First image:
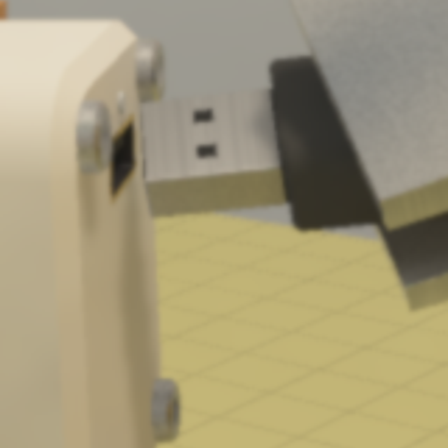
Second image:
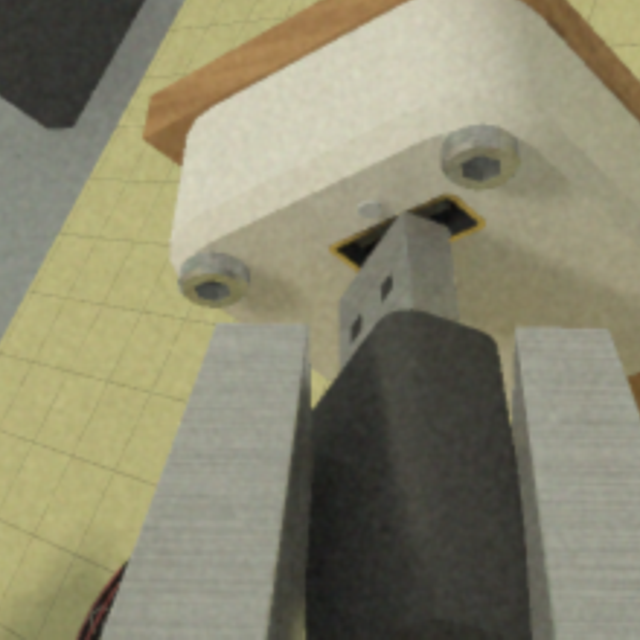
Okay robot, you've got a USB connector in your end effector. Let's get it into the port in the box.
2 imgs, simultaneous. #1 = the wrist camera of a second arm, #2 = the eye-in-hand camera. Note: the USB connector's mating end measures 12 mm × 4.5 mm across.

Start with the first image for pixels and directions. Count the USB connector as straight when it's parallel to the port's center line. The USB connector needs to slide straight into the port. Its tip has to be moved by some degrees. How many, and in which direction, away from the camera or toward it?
6.3 degrees, away from the camera.
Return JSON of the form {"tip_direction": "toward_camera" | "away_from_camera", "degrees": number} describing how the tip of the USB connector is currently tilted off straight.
{"tip_direction": "toward_camera", "degrees": 6.3}
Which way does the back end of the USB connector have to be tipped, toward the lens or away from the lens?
Toward the lens
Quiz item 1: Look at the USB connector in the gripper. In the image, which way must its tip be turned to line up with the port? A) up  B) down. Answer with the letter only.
A
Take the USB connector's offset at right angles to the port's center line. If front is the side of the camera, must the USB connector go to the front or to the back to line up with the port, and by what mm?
To the back, 1 mm.
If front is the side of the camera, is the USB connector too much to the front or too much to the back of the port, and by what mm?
Too much to the front, 1 mm.
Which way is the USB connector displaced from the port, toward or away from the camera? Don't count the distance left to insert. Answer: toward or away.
toward
